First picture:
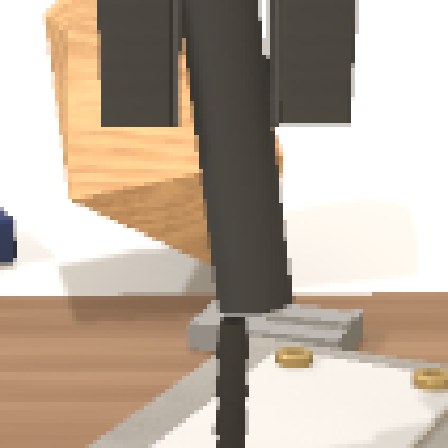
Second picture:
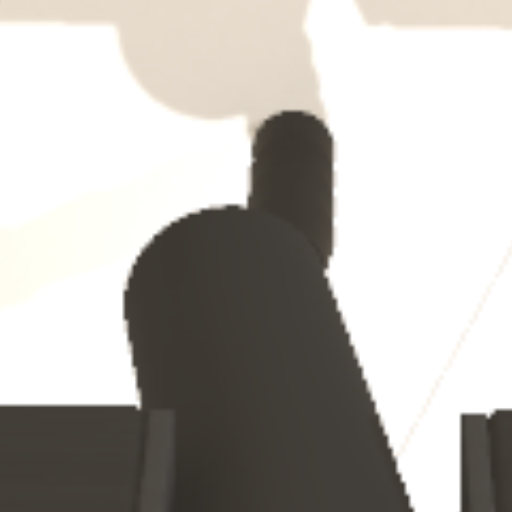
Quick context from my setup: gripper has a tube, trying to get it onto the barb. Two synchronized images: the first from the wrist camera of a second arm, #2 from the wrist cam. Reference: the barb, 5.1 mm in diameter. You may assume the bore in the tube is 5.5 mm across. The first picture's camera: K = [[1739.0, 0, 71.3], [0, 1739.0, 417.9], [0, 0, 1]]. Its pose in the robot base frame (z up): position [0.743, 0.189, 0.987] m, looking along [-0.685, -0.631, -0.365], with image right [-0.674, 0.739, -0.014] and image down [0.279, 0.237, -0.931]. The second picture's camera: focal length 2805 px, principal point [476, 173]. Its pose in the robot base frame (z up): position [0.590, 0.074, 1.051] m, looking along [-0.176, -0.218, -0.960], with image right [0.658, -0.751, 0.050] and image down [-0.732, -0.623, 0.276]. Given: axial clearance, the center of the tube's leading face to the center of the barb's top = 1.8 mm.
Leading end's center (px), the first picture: [255, 305]
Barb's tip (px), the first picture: [233, 320]
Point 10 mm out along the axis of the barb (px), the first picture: [234, 252]
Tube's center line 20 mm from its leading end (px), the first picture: [238, 167]
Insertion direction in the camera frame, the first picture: [0.01, 0.93, 0.37]
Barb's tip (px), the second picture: [288, 268]
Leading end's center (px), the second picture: [226, 300]
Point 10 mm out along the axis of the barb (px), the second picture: [285, 331]
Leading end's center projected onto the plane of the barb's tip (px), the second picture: [227, 289]
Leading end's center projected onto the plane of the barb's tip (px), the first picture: [255, 317]
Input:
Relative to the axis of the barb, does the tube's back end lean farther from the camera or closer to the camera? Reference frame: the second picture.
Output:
Farther
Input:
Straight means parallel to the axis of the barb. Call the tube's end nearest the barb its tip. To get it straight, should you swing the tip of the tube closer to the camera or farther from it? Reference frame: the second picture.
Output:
farther
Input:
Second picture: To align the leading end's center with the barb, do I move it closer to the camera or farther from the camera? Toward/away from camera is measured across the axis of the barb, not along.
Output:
Closer
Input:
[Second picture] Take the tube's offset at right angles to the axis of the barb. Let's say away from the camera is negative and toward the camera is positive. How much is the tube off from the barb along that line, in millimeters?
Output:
-1 mm
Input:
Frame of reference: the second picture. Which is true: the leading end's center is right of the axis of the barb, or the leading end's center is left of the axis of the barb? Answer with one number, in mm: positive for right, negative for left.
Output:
-3
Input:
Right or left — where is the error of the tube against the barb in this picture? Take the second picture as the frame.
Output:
Left
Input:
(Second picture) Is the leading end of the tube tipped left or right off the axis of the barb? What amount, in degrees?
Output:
8° left
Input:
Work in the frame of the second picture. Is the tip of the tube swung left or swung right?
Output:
It's swung left.
